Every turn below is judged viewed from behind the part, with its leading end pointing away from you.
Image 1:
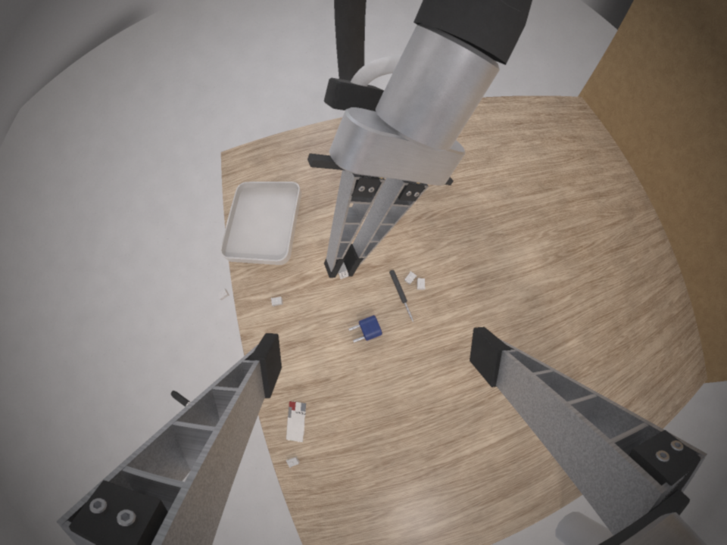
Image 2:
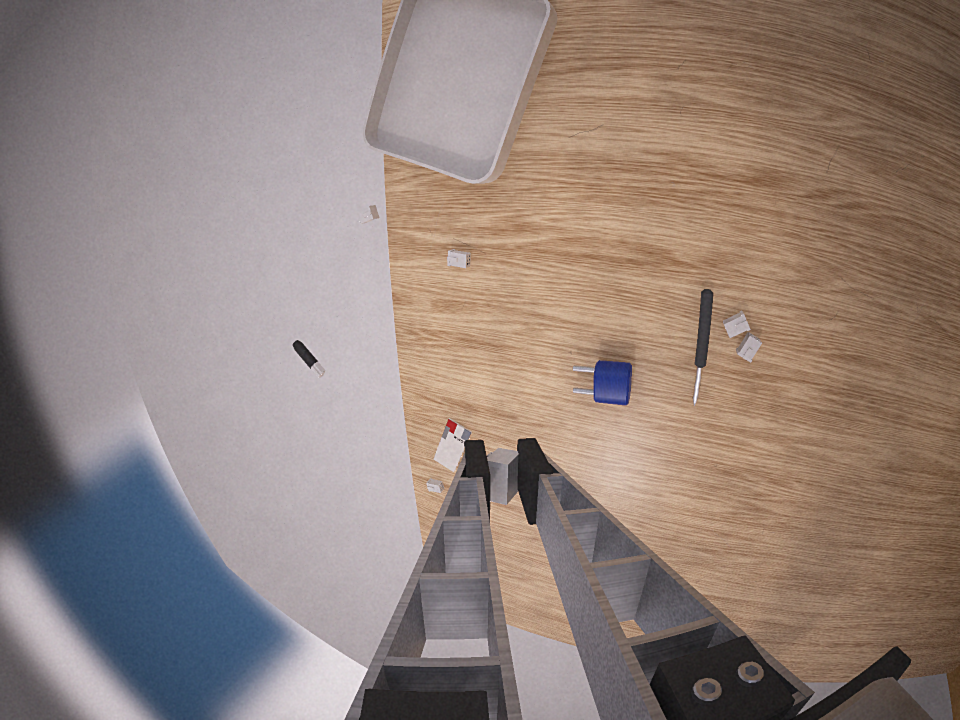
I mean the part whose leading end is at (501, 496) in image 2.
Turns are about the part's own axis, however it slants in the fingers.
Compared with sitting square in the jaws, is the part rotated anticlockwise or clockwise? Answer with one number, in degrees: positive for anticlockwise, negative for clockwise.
-30
